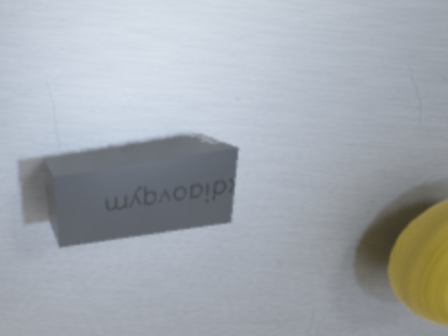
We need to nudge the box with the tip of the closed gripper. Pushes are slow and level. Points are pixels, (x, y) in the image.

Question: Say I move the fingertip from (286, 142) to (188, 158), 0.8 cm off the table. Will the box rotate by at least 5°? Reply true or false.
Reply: false
